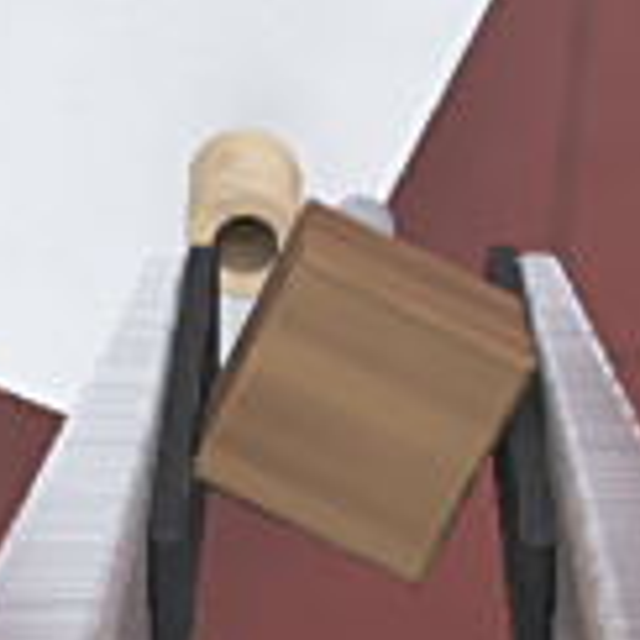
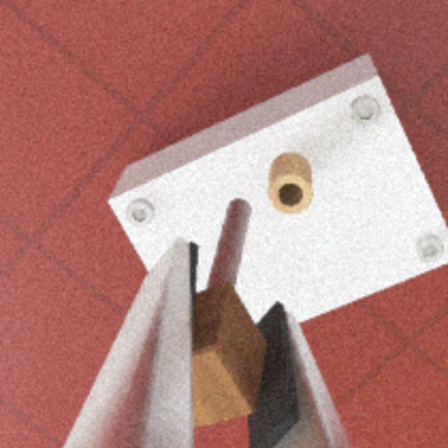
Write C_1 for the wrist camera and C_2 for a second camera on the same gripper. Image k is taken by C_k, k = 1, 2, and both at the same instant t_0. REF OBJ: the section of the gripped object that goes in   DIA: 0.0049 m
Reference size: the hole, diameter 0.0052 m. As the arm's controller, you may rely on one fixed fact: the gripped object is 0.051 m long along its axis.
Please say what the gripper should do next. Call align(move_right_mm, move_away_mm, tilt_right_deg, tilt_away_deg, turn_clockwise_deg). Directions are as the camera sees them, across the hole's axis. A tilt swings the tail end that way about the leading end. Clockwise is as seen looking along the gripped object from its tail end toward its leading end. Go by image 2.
align(10.0, 0.3, 4, -11, 0)
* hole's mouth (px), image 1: (245, 245)
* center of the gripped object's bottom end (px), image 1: (359, 227)
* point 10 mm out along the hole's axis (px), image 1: (246, 298)
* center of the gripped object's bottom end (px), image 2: (239, 208)
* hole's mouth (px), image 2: (290, 194)
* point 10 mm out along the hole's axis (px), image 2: (290, 212)
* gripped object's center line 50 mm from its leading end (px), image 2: (196, 387)
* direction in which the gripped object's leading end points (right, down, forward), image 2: [0.15, -0.51, 0.85]
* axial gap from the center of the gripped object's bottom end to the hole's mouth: 10.0 mm
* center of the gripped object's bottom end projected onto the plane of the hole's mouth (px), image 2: (242, 190)
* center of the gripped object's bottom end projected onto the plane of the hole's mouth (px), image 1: (352, 177)
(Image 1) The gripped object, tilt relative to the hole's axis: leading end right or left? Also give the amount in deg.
right, 2°
